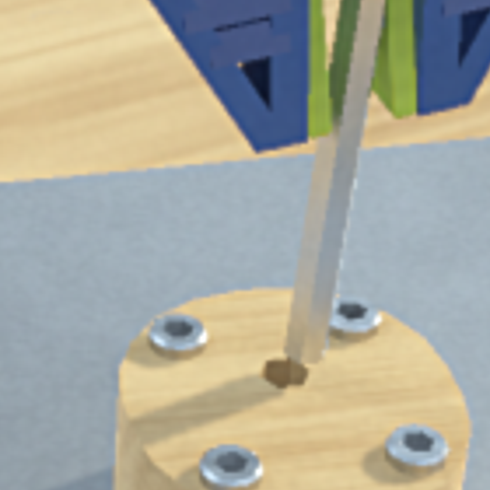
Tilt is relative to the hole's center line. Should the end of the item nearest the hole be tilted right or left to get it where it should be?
right
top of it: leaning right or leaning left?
right
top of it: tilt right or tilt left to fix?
left
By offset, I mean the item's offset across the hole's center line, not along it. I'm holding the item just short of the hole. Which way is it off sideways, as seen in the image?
Right.
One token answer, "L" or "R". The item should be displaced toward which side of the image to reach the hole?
L
